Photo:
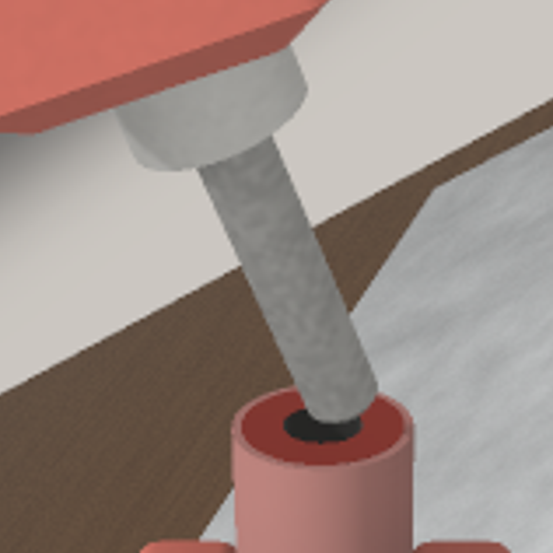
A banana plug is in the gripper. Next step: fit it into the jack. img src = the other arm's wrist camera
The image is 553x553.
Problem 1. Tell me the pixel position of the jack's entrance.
(322,425)

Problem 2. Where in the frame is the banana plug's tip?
(346,405)

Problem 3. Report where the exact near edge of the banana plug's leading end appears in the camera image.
(348,420)

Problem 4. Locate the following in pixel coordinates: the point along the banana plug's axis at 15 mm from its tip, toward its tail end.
(242,170)

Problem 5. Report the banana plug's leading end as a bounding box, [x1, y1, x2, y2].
[322, 388, 371, 422]

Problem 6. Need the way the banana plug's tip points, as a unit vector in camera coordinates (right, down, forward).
[0.34, 0.77, 0.53]

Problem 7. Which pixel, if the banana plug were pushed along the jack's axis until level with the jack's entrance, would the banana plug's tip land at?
(347,453)

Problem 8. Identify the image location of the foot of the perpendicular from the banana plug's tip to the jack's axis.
(322,378)

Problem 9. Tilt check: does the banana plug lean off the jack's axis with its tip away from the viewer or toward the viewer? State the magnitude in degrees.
9° away

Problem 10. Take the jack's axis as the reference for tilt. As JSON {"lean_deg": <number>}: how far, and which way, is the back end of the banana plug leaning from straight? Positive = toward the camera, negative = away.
{"lean_deg": 9}

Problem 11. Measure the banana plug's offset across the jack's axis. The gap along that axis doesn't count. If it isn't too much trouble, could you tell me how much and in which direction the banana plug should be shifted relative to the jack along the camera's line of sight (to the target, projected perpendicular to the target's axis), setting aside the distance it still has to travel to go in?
3.2 mm away from the camera

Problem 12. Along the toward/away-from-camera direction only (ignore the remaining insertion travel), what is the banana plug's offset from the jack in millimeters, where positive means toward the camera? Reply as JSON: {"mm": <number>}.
{"mm": 3.2}

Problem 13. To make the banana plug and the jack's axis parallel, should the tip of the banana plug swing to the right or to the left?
Left

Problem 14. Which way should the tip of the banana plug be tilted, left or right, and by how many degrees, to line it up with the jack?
Left, 19 degrees
